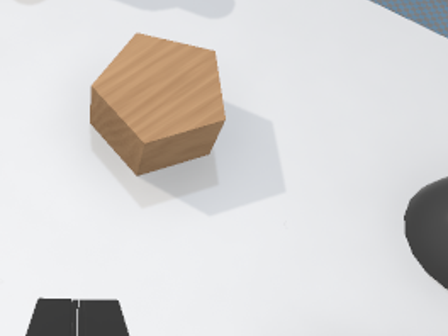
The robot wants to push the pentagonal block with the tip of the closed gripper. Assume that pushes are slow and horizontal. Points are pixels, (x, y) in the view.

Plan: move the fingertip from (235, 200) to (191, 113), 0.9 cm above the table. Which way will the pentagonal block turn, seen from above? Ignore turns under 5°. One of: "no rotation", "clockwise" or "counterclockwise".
counterclockwise

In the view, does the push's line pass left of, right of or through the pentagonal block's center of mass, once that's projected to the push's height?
Right of it

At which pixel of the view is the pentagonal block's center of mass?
(157, 104)
